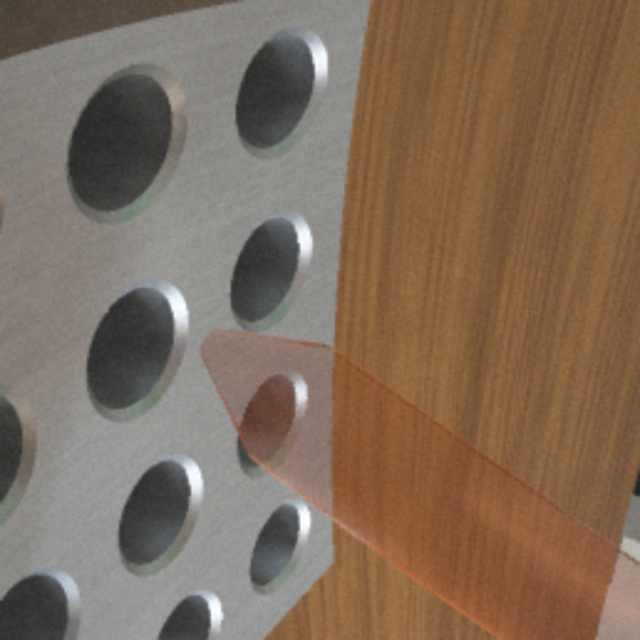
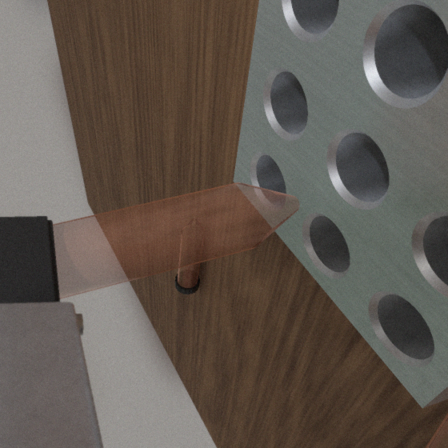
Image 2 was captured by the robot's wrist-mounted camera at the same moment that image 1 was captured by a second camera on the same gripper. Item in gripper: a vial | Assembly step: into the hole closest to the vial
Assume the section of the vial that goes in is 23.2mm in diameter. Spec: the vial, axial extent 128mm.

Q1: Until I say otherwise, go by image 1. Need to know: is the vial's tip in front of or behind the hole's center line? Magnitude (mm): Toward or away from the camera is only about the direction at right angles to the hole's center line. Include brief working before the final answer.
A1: Image 1: tip at (211, 342), hole at (139, 351)
Image 2: tip at (293, 203), hole at (355, 170)
Let g be the gap along the axis, d the offset away from image 1's camera, and s the offset downward in image 1
s ≈ -6.4 mm
In image 1 it looks 12.0 mm out along the axis: 0.74 g + 0.67 d + 0.02 s = 12.0
In image 2 it looks 3.5 mm across the axis (down is positive): -1.0 d + 0.07 s = 3.5
Solving: g = 20.0 mm, d = -3.9 mm
Answer: 3.9 mm in front
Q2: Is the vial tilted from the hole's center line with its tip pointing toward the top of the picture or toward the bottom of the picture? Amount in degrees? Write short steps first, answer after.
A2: Tip at (211, 342)
50 mm back along its center line: (420, 496)
If it were straight, that would be at (439, 434)
The difference has a component of 64.8 px toward the bottom of the picture
At about 6.26 px/mm, that's 64.8 / 6.26 = 10.4 mm
Its rear end leans asin(10.4 / 50) = 12° that way, so its tip points toward the top of the picture
Answer: 12° up
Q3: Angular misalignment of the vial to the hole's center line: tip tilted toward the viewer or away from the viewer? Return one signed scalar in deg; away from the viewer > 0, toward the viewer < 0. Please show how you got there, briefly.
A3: If it were straight, the vial would be seen about 52° from end-on
It's seen about 59° from end-on
Its rear end leans 59 - 52 = 7° away from the viewer, so its tip points toward the viewer
Answer: -7
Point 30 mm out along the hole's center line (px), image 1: (248, 397)
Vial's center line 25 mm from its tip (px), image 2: (231, 219)
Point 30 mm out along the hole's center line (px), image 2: (271, 201)
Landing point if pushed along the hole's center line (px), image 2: (347, 184)
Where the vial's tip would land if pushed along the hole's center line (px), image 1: (140, 314)
